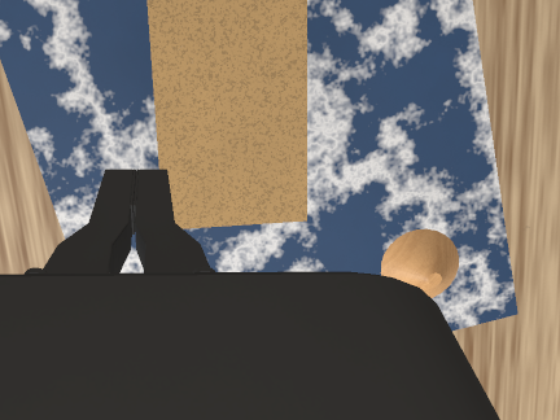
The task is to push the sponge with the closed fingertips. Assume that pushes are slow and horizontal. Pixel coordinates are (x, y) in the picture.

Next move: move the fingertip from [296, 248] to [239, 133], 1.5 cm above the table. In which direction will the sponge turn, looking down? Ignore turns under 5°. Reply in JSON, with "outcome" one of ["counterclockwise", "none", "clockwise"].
{"outcome": "none"}

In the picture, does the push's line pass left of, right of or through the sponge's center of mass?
Through it

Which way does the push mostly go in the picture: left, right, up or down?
up
